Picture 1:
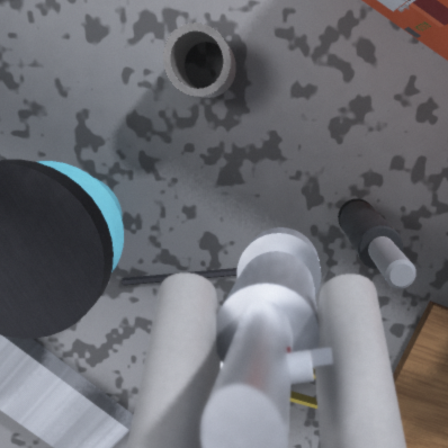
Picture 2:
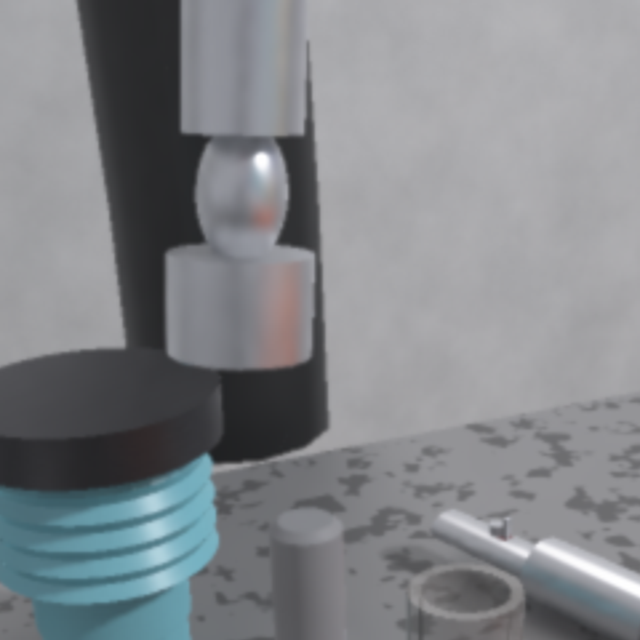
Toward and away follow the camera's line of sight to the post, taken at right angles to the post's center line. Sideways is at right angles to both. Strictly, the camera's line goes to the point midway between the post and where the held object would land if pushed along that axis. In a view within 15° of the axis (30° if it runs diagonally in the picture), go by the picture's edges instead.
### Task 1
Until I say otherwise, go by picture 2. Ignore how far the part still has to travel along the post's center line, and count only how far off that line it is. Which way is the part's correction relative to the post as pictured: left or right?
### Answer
Right
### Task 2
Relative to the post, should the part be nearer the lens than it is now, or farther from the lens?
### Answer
Nearer
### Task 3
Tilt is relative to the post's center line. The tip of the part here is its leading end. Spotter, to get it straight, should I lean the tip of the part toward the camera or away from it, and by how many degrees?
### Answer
Away from the camera, 5°
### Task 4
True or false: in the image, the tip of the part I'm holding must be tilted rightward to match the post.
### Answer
True
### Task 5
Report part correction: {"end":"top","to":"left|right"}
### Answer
{"end":"top","to":"left"}
